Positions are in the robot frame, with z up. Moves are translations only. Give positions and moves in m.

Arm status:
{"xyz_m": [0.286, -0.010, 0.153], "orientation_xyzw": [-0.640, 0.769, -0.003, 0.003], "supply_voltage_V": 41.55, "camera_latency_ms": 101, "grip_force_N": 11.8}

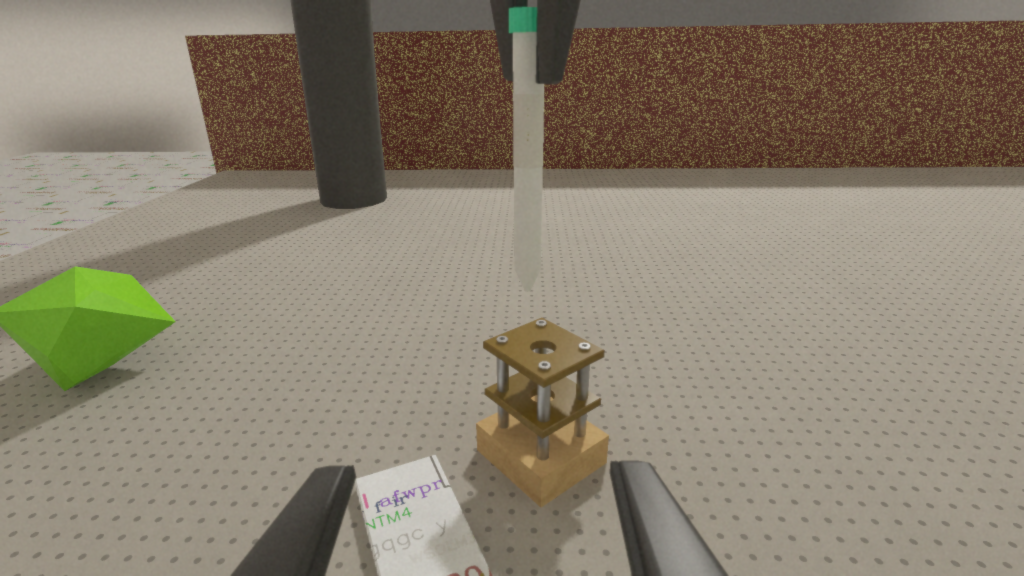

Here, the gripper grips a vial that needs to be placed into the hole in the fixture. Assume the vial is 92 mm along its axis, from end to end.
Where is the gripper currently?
[0.286, -0.010, 0.153]

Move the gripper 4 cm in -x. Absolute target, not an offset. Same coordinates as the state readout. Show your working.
Now at [0.286, -0.010, 0.153]
Move by [-0.040, 0.000, 0.000]
x: 0.286 - 0.040 = 0.246
y: -0.010 + 0.000 = -0.010
z: 0.153 + 0.000 = 0.153
=> [0.246, -0.010, 0.153]
